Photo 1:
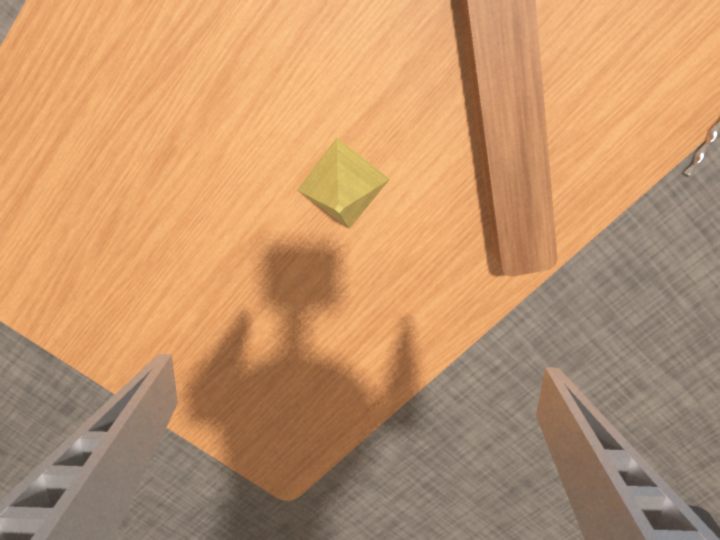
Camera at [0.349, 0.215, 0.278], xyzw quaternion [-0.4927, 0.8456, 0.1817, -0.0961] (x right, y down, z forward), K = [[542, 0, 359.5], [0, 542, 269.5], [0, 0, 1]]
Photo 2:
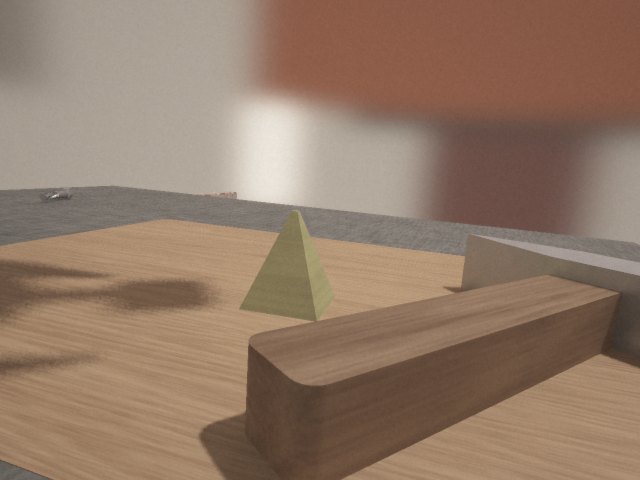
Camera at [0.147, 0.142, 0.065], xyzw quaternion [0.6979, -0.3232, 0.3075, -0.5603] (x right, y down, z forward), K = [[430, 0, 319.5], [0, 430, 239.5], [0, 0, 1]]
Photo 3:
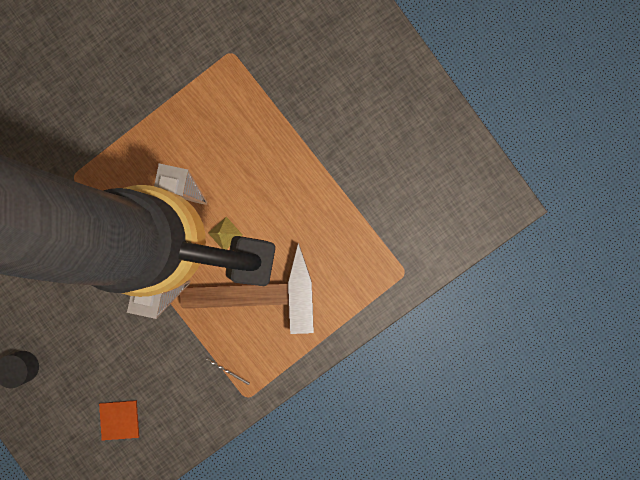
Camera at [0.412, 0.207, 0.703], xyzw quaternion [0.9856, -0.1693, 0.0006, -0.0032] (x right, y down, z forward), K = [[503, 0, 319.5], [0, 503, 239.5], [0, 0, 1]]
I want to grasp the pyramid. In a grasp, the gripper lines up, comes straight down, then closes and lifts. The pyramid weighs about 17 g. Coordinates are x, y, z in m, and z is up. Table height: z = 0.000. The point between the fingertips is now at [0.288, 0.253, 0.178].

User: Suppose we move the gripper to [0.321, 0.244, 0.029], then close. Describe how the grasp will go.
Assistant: The fingers miss it, and close on air.

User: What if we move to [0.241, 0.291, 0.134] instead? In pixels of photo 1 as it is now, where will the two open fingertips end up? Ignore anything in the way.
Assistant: [211, 449] and [449, 457]

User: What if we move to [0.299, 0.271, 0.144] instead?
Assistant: [136, 304] and [425, 314]

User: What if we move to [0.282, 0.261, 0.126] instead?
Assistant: [219, 305] and [475, 313]

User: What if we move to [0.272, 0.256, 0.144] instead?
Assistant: [237, 352] and [515, 362]
